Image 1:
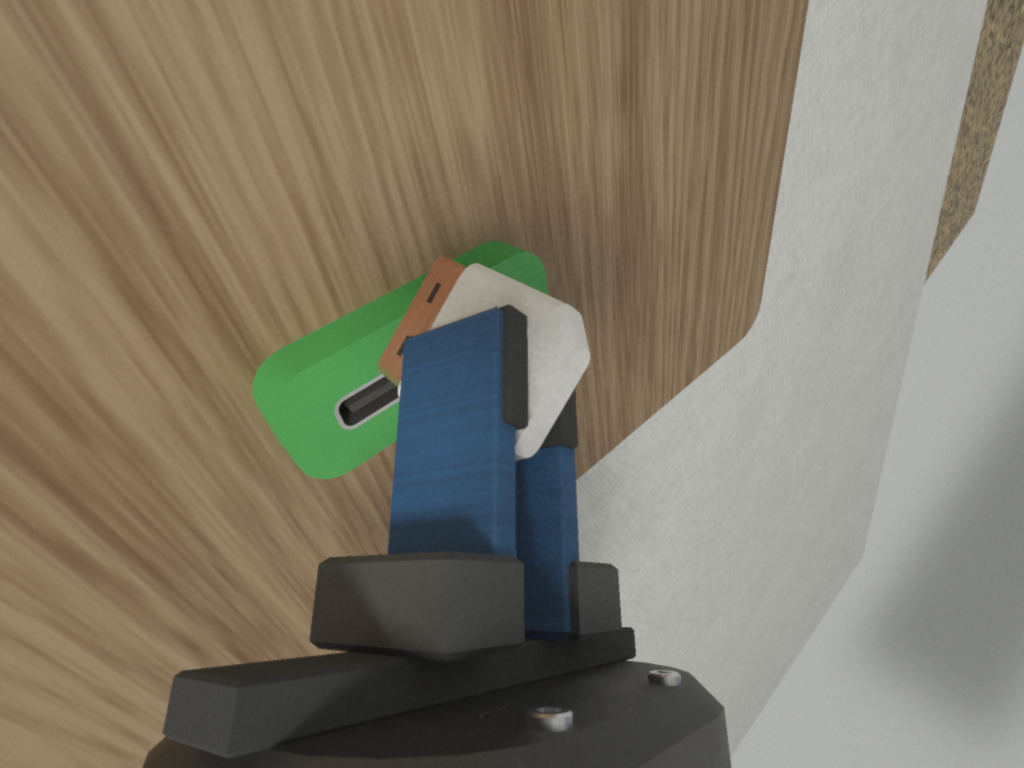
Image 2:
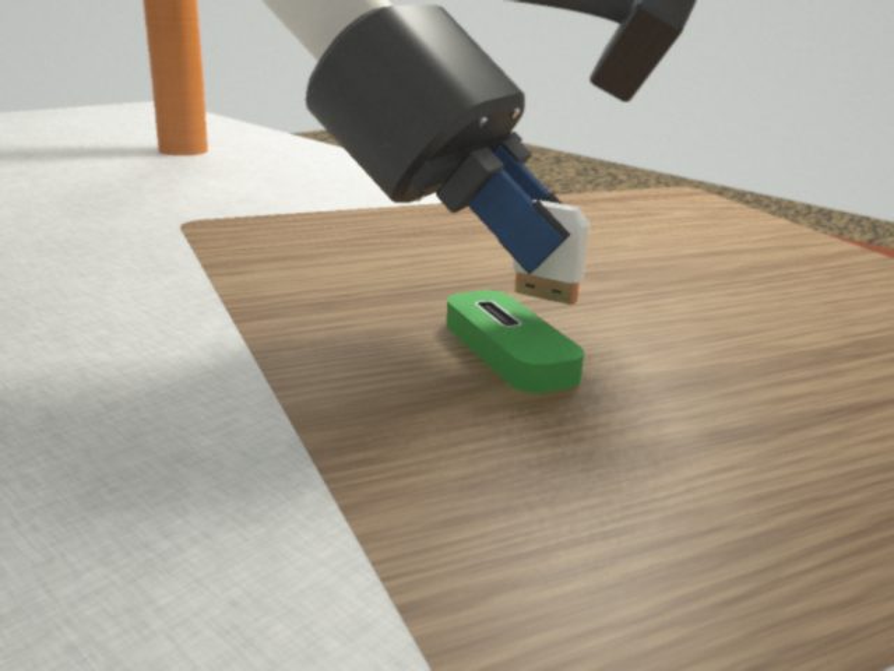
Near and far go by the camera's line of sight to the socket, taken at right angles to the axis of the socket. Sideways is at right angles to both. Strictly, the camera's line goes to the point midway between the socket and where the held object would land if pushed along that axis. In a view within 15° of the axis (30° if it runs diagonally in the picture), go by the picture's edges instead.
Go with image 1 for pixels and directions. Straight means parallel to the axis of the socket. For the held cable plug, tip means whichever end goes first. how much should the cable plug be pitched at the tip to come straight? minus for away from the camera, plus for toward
-2°
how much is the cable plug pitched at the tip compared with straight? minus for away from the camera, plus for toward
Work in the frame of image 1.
+2°
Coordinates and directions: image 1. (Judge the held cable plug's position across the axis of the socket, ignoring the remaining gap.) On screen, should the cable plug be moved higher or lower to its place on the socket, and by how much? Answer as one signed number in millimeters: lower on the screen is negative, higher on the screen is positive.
-16.0 mm
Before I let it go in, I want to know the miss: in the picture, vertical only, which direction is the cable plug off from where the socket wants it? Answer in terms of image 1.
Up
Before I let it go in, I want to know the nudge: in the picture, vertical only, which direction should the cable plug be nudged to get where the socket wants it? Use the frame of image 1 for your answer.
Down
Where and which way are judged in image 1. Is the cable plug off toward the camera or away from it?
toward
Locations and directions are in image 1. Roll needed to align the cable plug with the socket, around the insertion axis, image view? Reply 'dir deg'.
cw 38
